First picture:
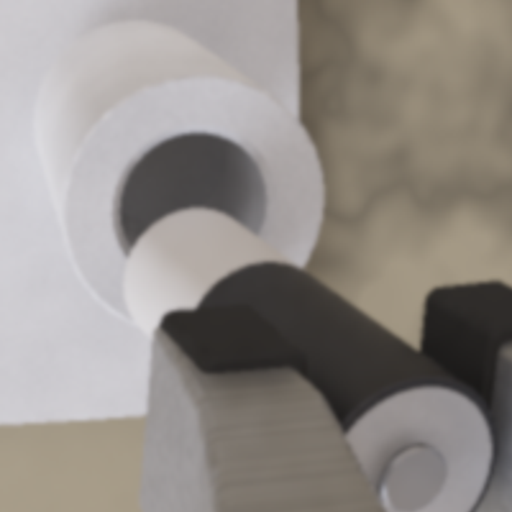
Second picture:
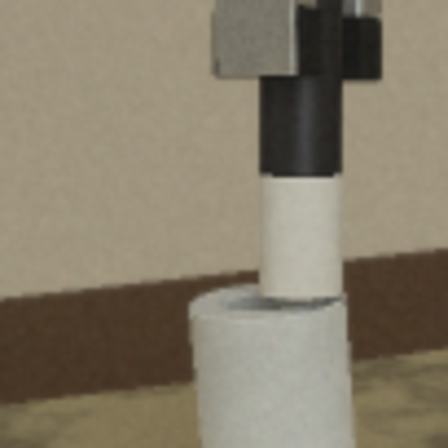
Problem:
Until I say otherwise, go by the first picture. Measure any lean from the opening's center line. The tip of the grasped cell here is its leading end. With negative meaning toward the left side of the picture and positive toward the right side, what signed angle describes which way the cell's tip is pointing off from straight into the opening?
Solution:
-8°
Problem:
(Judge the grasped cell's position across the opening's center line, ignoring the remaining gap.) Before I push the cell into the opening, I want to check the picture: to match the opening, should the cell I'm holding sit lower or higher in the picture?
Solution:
higher
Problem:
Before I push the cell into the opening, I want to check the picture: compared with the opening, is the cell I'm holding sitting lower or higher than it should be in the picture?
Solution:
lower
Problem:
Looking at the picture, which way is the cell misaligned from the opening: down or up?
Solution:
Down
